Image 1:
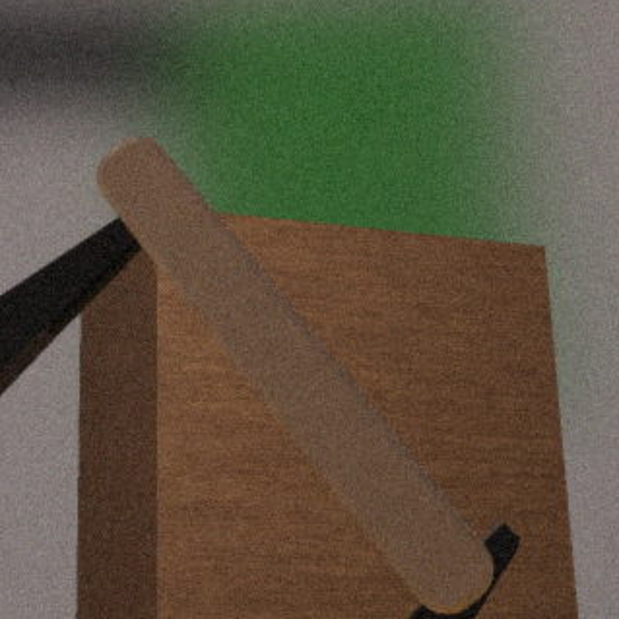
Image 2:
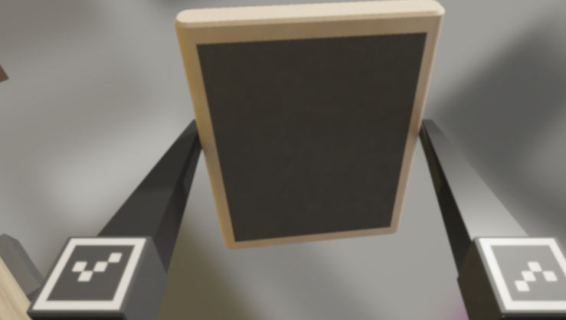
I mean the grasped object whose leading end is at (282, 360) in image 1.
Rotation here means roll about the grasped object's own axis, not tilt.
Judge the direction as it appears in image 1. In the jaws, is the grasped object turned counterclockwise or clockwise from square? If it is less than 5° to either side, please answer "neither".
clockwise
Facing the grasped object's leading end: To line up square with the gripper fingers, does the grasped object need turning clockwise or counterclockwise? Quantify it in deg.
counterclockwise, 6.8°
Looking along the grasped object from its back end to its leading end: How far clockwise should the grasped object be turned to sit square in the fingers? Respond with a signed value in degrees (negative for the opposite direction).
6.8
